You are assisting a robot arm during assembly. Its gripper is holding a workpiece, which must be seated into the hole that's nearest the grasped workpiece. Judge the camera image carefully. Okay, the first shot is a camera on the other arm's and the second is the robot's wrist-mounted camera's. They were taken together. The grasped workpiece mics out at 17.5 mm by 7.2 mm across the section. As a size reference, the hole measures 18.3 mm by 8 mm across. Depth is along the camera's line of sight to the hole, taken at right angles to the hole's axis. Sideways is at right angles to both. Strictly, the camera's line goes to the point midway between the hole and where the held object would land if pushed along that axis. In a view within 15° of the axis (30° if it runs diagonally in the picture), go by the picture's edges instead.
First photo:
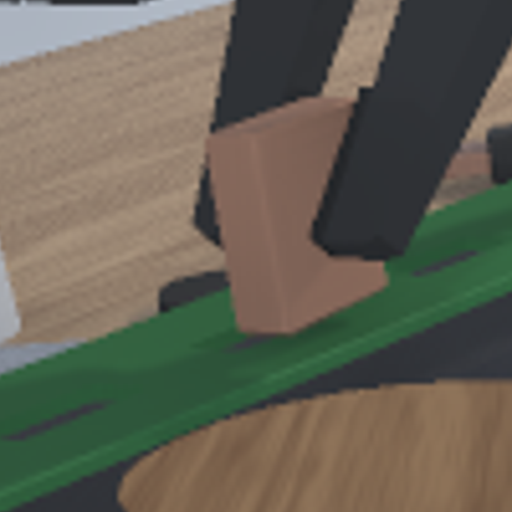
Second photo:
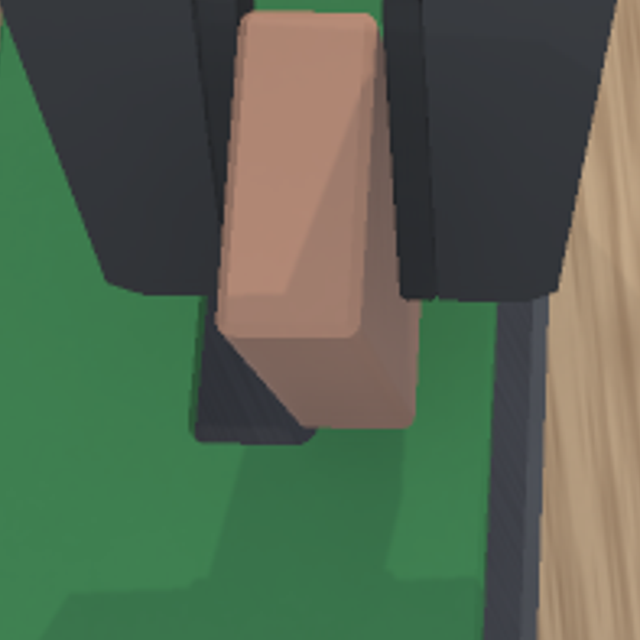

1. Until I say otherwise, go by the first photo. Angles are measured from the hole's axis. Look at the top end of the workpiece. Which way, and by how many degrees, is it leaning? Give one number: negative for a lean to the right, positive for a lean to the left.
+1.5°
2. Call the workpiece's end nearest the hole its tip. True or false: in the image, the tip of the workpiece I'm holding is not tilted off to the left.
True
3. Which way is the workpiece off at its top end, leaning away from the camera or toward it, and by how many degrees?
Toward the camera, 2.1°
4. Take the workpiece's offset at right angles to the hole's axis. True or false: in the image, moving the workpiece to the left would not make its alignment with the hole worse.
True
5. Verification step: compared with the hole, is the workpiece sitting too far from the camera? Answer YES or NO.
NO
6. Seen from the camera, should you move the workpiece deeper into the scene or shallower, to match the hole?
Deeper
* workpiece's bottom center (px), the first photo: [314, 311]
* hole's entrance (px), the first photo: [268, 326]
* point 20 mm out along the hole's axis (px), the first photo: [240, 144]
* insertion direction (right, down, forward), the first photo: [0.16, 0.98, 0.11]
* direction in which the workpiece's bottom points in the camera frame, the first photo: [0.19, 0.97, 0.15]
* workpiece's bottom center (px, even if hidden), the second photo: [364, 291]
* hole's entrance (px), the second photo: [263, 302]
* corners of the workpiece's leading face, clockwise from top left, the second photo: [323, 165], [419, 166], [406, 421], [306, 420]
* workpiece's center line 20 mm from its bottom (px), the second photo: [301, 176]
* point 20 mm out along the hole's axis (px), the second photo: [180, 175]
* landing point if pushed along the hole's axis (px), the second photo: [369, 301]
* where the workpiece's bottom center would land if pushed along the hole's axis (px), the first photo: [316, 329]
